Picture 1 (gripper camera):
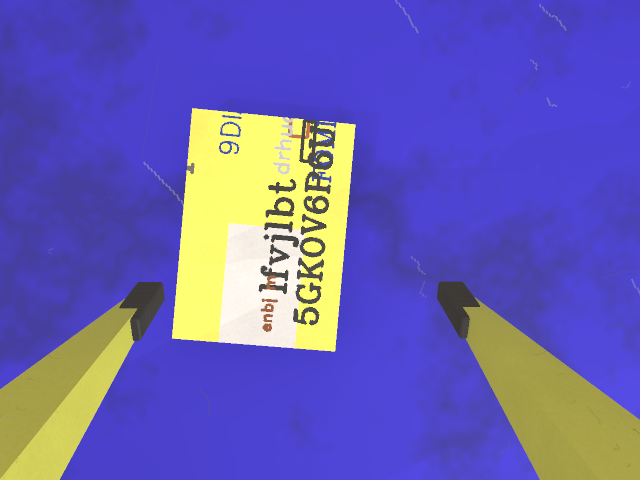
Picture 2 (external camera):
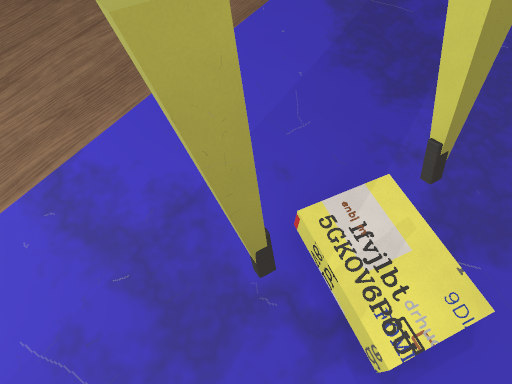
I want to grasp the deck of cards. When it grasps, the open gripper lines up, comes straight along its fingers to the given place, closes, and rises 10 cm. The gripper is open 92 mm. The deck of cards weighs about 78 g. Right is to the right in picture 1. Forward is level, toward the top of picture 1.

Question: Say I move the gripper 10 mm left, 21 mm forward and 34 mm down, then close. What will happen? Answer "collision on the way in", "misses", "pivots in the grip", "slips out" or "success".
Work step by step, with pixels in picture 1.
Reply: Open fingertips: [164, 229] and [389, 230]
Their height above the table: 6 mm
Way in: clear.
The fingers overlap it by 13 mm from their tips.
Width at the pads: 62 mm
Once gripped, the pads press on it head-on.
Weight: about 78 g
Center of mass: [266, 231]
The pads can hold that.
Answer: success

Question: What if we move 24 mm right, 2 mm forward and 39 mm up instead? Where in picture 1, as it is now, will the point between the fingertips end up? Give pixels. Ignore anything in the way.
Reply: [395, 300]

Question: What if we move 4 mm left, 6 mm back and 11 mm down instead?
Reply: [290, 304]

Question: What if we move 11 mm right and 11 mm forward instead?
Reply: [335, 259]

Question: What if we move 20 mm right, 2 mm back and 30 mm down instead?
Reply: [352, 287]

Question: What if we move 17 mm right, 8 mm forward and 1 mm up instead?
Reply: [352, 265]

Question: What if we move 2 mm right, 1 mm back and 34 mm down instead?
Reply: [306, 283]
